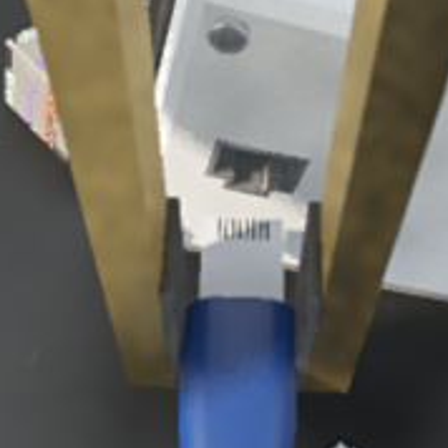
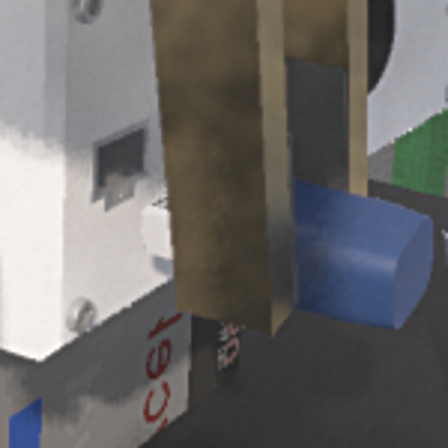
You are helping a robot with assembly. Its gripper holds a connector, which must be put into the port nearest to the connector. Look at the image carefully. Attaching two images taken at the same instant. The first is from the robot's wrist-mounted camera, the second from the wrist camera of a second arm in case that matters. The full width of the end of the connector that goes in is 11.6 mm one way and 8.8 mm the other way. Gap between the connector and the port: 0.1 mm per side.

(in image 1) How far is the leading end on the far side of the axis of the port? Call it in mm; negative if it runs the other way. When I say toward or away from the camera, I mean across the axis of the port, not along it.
6

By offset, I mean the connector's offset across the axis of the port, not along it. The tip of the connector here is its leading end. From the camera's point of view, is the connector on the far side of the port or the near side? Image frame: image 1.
The far side

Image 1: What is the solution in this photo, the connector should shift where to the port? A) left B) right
B

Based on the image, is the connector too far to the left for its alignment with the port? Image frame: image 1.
Yes

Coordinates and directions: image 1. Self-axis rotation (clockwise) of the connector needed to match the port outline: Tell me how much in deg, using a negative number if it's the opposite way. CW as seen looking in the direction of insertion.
13.4

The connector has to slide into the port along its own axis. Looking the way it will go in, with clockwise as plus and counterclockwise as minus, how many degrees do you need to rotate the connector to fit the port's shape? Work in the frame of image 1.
+13.4°

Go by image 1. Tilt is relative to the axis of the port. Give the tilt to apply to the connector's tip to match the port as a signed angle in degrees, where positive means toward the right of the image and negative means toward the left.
+2.3°

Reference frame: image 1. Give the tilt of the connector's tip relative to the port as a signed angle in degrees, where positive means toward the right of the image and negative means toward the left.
-2.3°
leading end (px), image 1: (243, 229)
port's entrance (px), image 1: (256, 167)
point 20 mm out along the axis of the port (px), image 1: (247, 286)
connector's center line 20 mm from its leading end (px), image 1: (239, 350)
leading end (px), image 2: (162, 210)
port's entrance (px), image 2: (120, 159)
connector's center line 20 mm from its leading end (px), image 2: (292, 242)
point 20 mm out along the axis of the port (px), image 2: (246, 192)
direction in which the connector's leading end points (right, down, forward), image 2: [-0.92, -0.23, 0.31]
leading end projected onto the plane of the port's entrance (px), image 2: (119, 198)
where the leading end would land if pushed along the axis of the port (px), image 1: (246, 190)
